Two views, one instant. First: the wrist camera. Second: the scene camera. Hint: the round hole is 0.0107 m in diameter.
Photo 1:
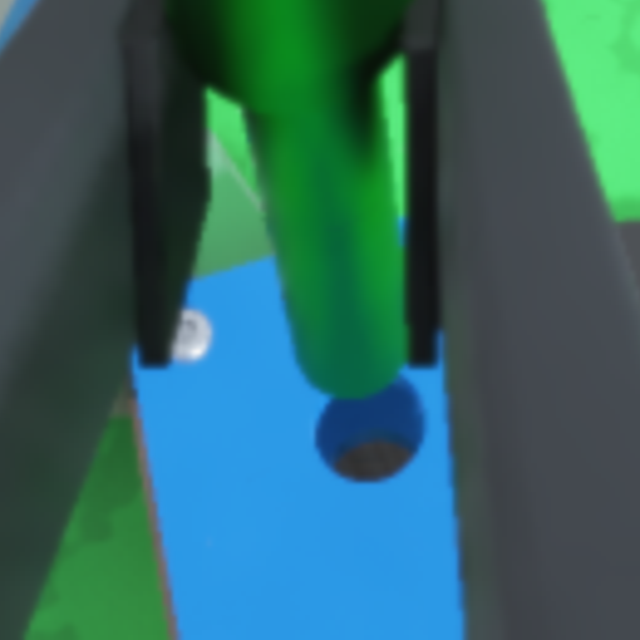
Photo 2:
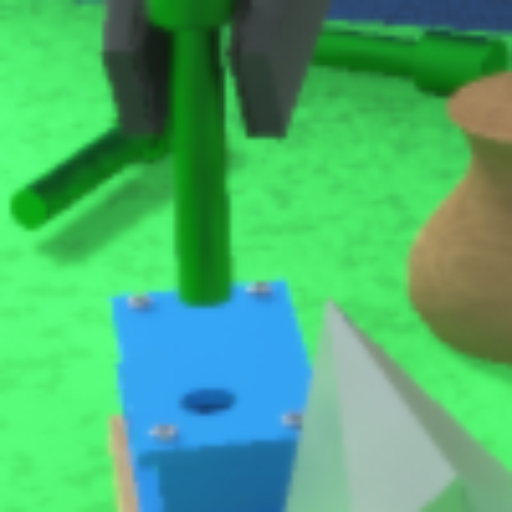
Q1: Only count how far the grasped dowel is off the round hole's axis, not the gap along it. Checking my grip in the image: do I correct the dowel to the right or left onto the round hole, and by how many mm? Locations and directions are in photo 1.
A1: Right, 1 mm
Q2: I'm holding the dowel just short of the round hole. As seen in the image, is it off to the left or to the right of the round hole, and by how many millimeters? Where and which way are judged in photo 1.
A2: To the left, 1 mm
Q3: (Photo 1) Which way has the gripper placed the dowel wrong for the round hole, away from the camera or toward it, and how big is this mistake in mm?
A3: Toward the camera, 1 mm.
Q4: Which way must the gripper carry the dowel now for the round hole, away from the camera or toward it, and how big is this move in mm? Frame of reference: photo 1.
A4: Away from the camera, 1 mm.
